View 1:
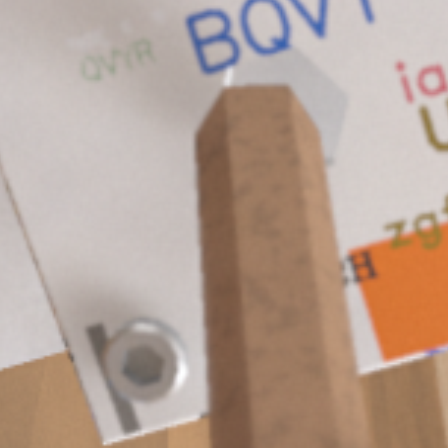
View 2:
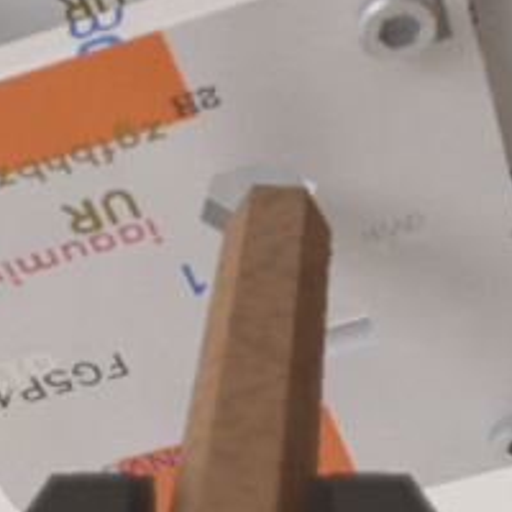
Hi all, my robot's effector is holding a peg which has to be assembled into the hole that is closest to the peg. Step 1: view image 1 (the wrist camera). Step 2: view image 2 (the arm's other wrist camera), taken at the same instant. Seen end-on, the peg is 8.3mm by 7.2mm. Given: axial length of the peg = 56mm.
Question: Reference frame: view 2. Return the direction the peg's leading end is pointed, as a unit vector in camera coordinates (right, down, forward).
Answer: [0.08, -0.49, 0.87]
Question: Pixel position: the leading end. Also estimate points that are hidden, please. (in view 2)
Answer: (278, 227)
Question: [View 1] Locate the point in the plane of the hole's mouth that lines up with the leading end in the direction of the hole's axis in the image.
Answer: (262, 123)
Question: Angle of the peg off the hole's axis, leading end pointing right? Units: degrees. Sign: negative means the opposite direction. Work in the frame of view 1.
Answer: -9.2
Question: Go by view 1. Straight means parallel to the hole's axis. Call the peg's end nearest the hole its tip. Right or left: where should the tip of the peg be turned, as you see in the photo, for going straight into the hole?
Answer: right
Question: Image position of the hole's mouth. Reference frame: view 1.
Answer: (281, 116)
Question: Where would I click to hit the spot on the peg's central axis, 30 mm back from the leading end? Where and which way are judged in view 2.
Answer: (251, 434)
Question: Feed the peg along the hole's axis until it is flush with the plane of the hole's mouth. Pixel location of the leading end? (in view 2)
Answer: (273, 197)
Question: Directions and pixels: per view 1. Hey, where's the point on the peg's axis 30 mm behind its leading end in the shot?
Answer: (288, 426)
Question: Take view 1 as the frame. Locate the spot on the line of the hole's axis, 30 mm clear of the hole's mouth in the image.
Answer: (222, 231)
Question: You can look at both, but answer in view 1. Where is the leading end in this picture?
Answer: (256, 133)
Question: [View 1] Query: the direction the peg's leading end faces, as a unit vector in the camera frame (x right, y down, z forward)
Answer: [-0.08, -0.61, 0.79]
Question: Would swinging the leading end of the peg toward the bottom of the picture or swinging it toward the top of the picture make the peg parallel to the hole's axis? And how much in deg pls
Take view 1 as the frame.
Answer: Down, 18.7°
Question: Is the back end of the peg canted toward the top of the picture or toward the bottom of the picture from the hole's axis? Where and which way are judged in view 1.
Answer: Down
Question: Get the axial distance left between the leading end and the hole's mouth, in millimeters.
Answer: 3 mm
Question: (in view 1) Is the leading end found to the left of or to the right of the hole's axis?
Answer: Left
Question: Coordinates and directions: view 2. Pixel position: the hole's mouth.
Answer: (257, 202)
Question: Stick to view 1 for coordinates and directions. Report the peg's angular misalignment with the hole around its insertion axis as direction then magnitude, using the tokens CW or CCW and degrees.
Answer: CW 18.4
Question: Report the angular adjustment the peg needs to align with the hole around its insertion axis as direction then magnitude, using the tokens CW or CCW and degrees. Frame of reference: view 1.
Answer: CCW 18.4
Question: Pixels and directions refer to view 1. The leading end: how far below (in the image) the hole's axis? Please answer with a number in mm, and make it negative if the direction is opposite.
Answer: 0
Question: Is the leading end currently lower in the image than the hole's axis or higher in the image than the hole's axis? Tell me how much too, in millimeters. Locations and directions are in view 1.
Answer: 0 mm
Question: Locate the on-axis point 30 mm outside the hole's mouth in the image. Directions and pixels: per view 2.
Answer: (300, 508)
